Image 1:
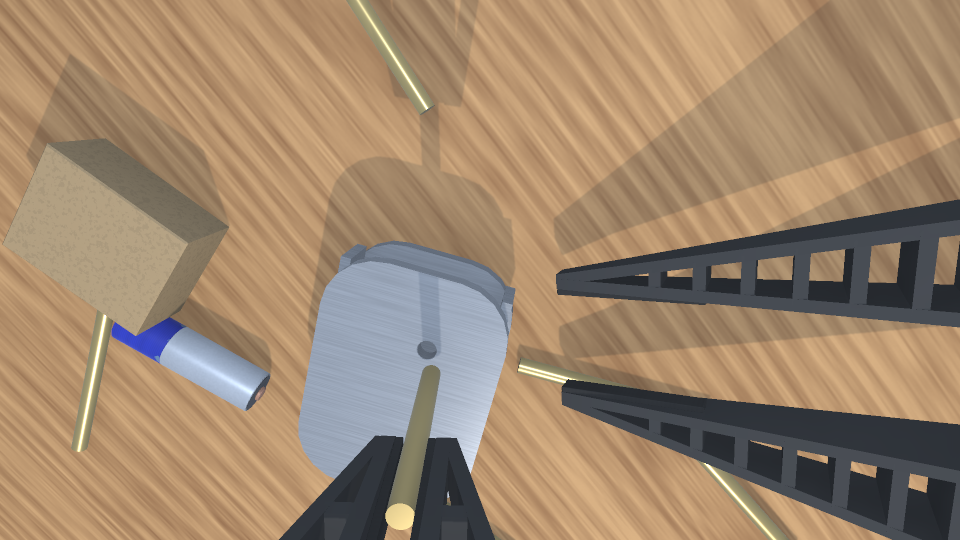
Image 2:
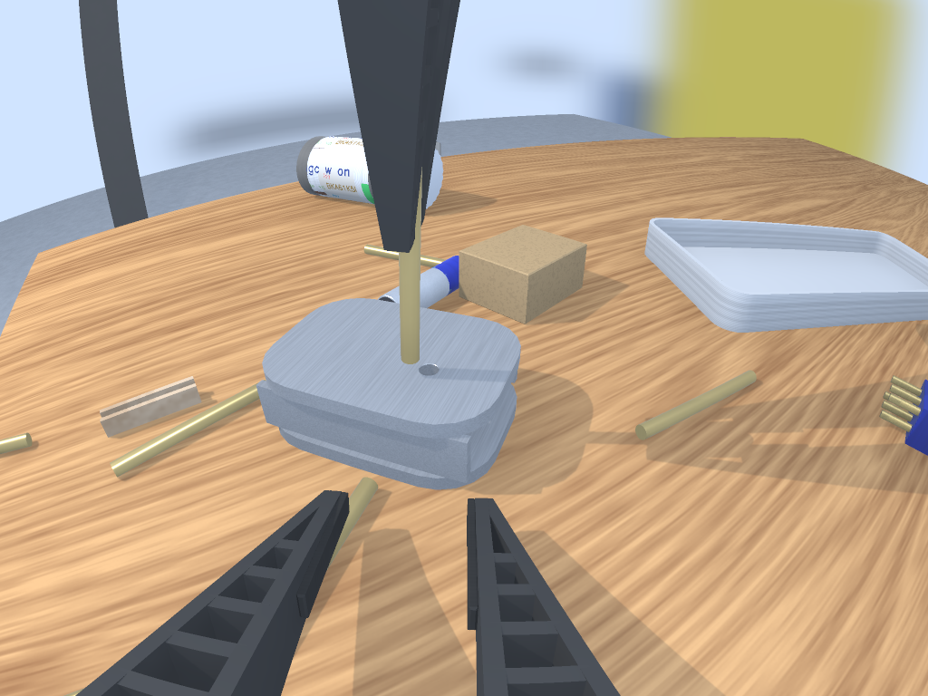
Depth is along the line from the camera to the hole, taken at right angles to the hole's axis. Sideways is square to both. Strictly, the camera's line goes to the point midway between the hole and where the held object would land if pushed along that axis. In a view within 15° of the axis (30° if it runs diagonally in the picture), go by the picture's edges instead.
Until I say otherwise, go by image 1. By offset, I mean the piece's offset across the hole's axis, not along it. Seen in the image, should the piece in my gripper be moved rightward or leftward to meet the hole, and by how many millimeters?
Leftward, 3.9 mm

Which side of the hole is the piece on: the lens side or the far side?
the far side

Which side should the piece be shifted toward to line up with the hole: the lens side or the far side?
the lens side

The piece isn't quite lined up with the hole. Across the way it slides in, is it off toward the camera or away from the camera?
away

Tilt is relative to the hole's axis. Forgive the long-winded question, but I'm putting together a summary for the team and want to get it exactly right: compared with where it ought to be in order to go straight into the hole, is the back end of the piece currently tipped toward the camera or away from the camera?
Toward

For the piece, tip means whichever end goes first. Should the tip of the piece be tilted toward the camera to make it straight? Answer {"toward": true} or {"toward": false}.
{"toward": true}

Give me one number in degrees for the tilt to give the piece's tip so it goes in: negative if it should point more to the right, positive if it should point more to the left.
-4°
